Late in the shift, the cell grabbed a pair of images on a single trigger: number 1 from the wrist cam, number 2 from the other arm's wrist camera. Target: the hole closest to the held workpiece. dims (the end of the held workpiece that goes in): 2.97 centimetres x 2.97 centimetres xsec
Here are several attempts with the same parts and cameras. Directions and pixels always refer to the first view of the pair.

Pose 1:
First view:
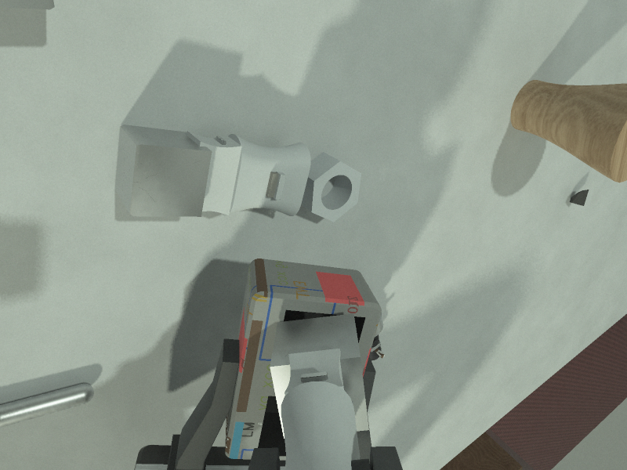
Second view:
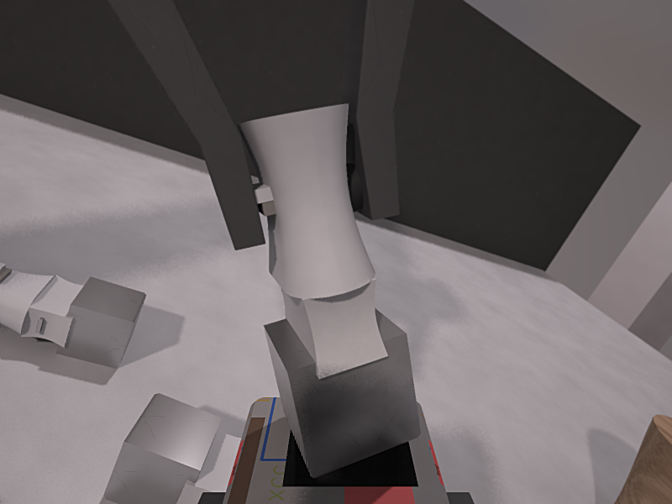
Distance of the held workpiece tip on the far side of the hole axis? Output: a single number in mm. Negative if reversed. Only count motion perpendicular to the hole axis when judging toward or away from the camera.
-2
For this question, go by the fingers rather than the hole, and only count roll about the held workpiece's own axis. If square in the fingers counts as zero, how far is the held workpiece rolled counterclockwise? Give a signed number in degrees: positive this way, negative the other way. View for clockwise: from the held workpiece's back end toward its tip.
6
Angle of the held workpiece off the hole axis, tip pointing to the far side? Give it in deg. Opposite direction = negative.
4
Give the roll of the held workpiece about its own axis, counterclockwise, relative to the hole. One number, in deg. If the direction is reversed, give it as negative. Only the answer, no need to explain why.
19
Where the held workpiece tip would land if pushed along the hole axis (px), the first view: (318, 344)

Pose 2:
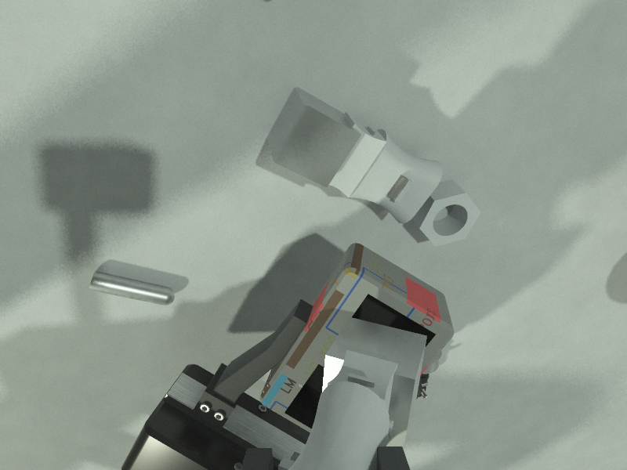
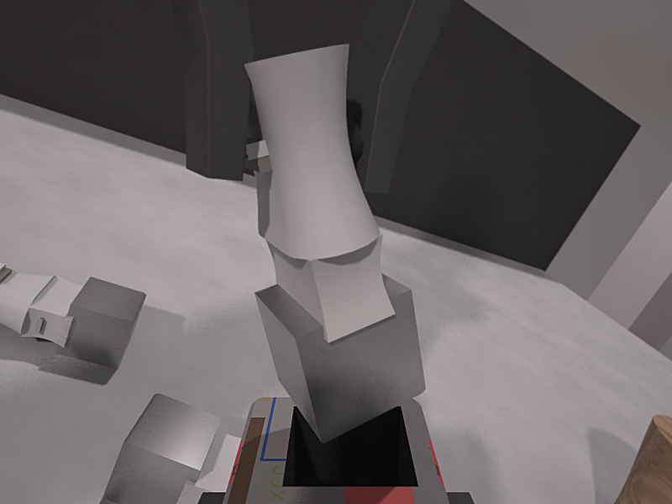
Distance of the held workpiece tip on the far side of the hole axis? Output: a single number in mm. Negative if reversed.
-2
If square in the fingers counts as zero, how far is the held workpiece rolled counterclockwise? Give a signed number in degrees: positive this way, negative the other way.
-5
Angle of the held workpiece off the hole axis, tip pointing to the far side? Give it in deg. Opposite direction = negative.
1
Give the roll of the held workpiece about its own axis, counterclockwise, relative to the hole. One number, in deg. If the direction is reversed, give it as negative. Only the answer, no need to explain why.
26
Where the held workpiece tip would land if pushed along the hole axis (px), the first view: (384, 338)
